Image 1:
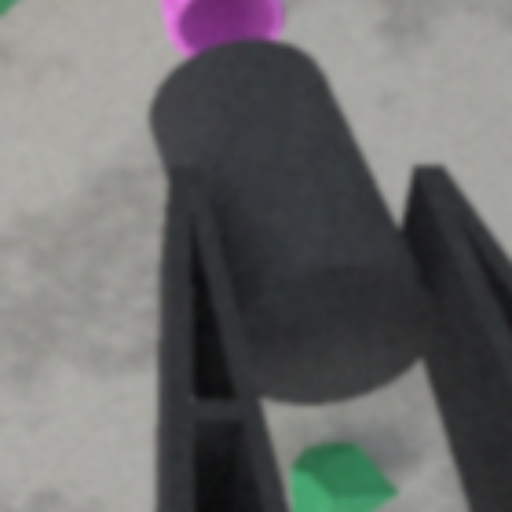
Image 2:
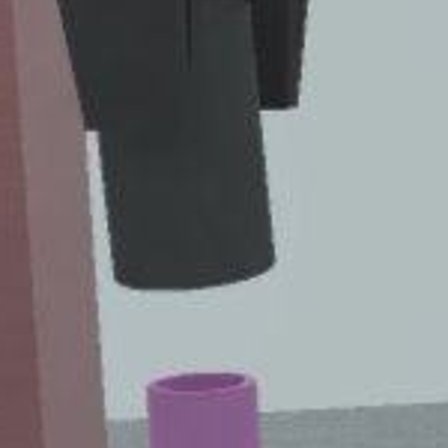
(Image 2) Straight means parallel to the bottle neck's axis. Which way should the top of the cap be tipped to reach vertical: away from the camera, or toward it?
away

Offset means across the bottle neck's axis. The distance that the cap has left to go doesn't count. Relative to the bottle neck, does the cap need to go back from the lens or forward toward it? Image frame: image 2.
Forward toward the lens, 1.0 mm.

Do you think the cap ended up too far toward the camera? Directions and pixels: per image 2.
No

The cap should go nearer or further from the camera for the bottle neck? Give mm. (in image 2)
Nearer, 1.0 mm.

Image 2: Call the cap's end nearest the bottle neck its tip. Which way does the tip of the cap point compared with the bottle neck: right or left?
Right
